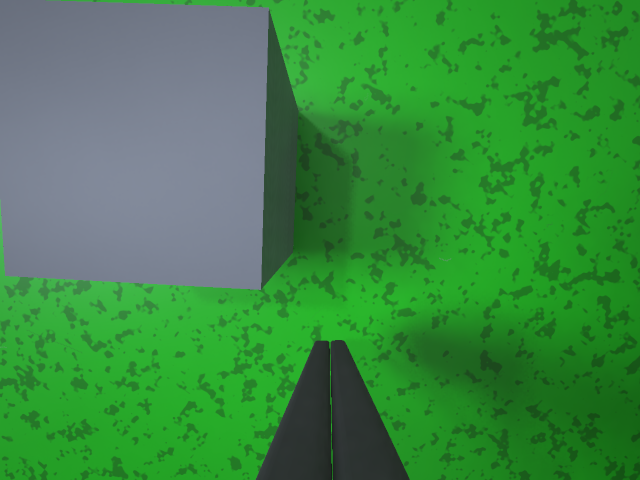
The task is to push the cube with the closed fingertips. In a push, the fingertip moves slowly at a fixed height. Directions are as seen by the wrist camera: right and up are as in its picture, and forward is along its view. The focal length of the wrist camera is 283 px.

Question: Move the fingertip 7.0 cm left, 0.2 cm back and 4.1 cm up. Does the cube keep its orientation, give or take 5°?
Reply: No.
